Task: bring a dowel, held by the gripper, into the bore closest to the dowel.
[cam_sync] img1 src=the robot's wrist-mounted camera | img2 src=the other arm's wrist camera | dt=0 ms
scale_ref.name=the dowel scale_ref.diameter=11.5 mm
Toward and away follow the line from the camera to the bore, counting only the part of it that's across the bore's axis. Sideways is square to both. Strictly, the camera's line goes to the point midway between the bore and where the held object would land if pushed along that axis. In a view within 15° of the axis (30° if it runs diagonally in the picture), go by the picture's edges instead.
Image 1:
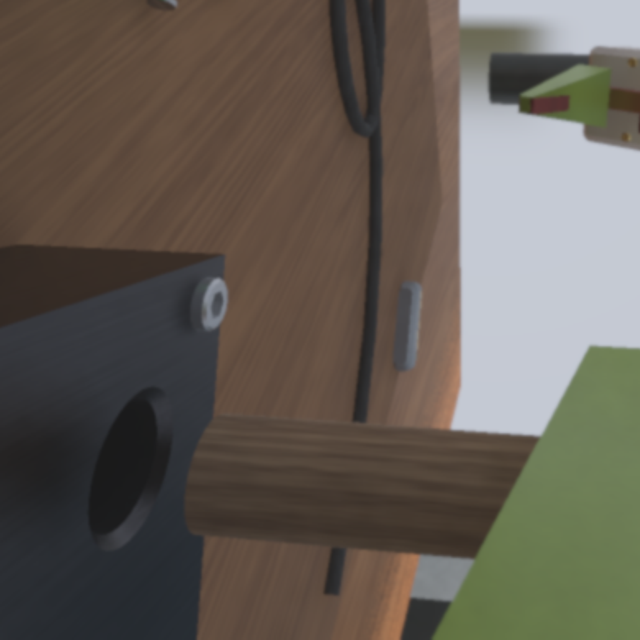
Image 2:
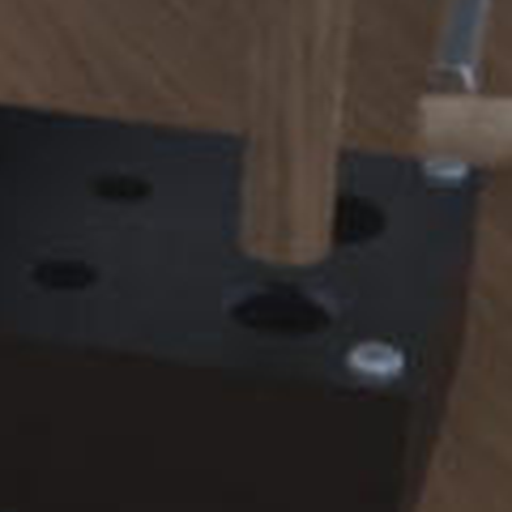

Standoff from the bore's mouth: 8.9 mm
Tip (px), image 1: (211, 472)
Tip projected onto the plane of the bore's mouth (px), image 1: (134, 465)
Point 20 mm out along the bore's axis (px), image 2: (291, 165)
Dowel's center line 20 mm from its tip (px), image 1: (391, 486)
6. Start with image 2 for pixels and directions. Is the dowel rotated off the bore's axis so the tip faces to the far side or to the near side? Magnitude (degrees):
0 degrees
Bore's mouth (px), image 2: (280, 307)
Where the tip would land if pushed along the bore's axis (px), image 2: (279, 306)
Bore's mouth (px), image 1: (134, 464)
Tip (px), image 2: (284, 245)
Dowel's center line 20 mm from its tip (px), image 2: (295, 99)
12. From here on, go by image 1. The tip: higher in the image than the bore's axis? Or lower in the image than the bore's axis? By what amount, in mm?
0.1 mm lower
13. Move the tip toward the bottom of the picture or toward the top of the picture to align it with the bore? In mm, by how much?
0.1 mm up
